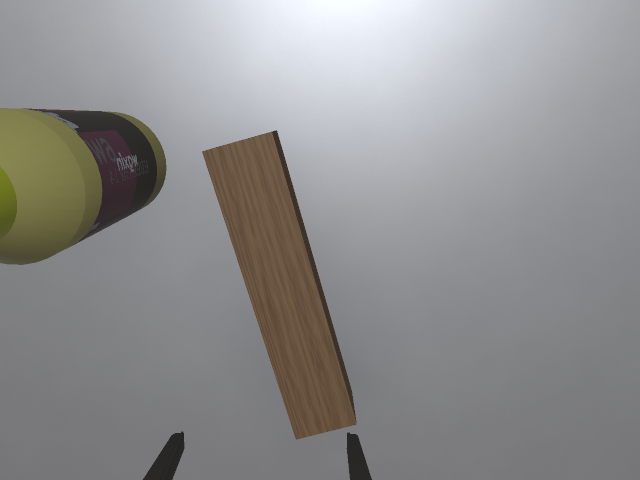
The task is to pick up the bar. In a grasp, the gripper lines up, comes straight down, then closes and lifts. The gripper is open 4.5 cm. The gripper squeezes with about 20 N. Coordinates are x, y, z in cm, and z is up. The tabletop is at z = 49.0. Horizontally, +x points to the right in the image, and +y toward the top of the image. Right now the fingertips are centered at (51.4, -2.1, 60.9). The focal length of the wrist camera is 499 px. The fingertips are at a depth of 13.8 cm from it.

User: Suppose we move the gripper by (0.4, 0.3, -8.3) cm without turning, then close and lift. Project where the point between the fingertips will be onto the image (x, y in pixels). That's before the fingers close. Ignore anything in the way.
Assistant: (293, 314)

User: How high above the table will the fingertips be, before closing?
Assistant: 3.6 cm

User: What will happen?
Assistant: The fingers miss it, and close on air.

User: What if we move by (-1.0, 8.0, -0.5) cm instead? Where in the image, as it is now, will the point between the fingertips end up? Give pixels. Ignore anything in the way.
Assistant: (217, 145)

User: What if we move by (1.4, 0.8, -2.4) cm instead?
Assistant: (314, 370)
